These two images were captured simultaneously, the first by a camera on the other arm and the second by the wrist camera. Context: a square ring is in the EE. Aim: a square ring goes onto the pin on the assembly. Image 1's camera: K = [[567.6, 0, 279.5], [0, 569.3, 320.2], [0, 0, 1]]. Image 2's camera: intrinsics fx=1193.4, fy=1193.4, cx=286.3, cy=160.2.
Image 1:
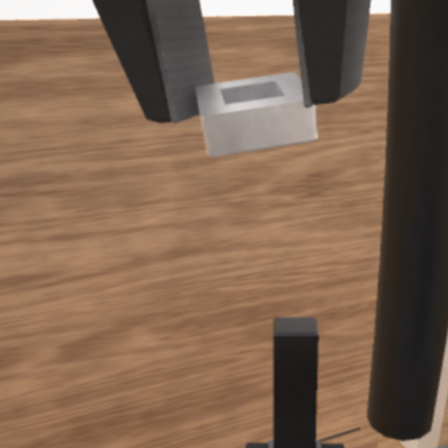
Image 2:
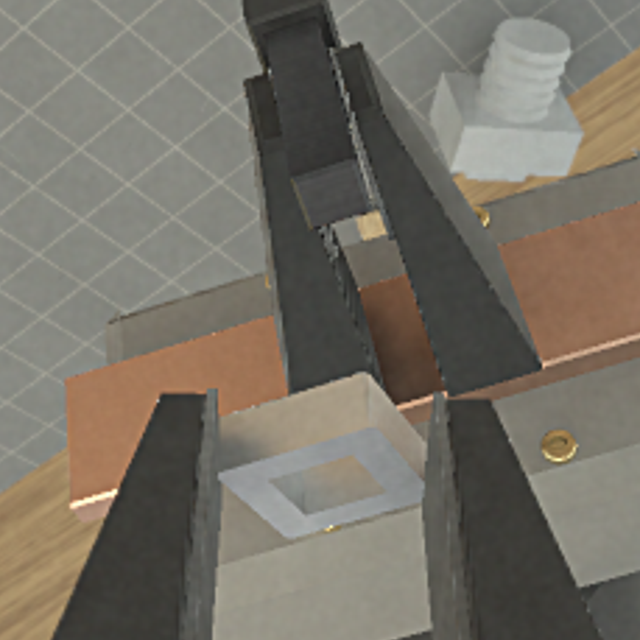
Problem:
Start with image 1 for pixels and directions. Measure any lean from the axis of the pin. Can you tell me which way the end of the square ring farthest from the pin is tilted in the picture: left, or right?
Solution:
Left

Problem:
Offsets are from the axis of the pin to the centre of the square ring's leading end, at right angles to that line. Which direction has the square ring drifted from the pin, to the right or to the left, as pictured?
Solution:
It has drifted to the left.

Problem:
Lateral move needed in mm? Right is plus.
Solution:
5 mm

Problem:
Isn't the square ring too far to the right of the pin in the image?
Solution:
No

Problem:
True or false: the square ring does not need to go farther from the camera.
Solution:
False

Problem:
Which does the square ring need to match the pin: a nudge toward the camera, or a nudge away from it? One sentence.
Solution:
It needs a nudge away from the camera.

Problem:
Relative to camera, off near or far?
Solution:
Near

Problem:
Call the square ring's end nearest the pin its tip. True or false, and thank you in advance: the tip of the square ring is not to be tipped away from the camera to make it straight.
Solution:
True

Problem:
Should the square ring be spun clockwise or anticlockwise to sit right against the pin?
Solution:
clockwise

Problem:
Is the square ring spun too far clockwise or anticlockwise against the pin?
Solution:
anticlockwise

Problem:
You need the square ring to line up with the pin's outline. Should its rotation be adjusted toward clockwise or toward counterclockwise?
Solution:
It should be adjusted toward clockwise.

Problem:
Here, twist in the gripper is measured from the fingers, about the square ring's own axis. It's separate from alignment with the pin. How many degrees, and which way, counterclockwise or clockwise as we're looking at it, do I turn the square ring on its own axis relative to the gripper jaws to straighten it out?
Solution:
25 degrees clockwise

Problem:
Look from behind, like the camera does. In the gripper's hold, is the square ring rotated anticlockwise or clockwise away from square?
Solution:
It's rotated anticlockwise by 25 degrees.

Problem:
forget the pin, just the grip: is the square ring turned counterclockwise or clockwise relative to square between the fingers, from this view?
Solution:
counterclockwise
